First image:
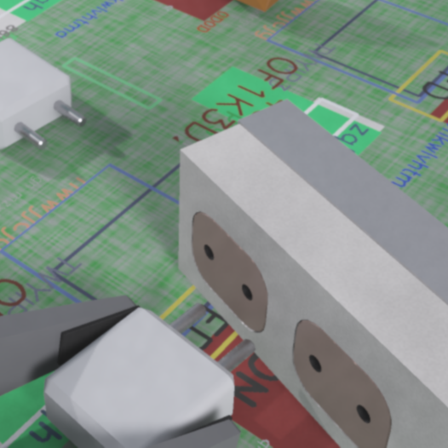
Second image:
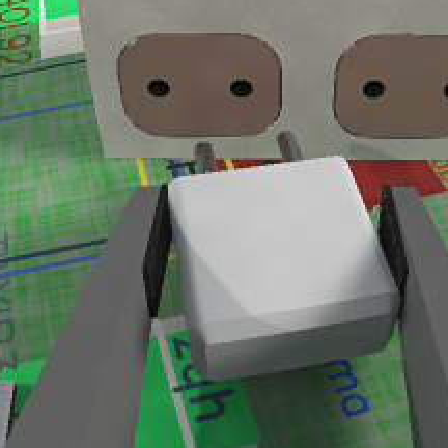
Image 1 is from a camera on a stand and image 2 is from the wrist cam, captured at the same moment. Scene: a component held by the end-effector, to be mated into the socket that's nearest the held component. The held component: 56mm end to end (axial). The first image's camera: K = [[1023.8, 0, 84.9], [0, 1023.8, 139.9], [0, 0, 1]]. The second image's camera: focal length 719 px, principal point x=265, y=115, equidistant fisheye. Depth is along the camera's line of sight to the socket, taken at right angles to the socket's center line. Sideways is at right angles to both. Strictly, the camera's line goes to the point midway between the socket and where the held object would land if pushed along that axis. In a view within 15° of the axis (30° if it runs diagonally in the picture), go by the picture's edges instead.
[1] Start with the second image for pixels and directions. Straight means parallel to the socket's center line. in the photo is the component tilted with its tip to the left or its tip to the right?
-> left
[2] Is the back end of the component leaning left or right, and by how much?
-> Right, 11.8°
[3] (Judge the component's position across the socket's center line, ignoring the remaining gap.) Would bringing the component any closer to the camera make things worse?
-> No
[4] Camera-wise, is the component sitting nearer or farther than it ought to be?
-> farther
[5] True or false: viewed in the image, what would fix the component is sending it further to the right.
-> False
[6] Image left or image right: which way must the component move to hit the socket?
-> Image left
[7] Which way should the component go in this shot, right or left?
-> It should go left.
